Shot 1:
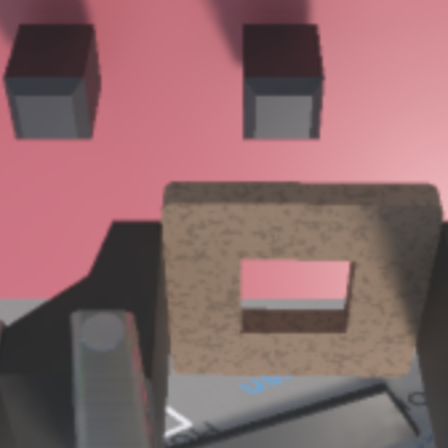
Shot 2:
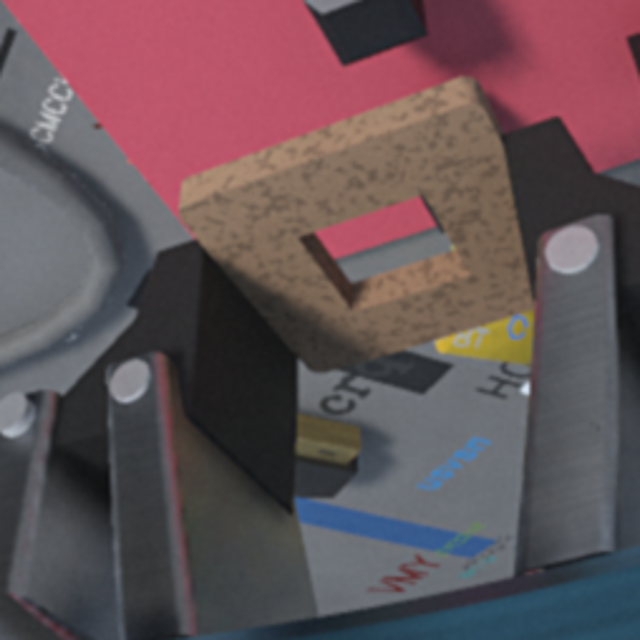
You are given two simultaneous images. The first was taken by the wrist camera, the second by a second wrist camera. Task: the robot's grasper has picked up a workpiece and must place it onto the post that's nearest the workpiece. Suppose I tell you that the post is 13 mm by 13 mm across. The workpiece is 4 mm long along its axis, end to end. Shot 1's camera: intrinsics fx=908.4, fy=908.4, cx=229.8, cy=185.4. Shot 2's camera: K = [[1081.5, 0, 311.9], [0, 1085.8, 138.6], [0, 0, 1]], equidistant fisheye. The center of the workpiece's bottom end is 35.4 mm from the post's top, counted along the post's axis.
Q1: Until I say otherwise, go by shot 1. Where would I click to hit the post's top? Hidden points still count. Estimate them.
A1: [283, 117]
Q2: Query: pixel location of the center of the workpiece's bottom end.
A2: [294, 274]
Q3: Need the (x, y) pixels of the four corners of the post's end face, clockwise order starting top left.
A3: [256, 95], [312, 95], [309, 138], [255, 138]
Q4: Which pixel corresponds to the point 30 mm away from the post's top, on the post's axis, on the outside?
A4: [292, 251]
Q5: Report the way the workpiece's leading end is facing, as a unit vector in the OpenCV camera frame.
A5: [0.01, -0.67, 0.74]
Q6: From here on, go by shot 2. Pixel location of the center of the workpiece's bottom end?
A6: [383, 227]
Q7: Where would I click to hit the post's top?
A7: [366, 26]
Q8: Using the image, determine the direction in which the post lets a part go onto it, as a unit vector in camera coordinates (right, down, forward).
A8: [0.00, -0.68, 0.73]
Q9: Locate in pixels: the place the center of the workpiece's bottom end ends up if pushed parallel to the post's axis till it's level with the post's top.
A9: [371, 34]
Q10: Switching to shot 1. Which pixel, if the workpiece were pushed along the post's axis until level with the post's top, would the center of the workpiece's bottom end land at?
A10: [283, 110]
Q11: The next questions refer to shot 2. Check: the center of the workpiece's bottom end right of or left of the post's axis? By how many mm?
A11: 1 mm right
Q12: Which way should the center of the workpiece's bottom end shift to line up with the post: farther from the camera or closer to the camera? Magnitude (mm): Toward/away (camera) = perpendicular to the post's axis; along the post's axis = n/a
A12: 1 mm closer
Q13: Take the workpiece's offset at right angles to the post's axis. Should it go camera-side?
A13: Yes.
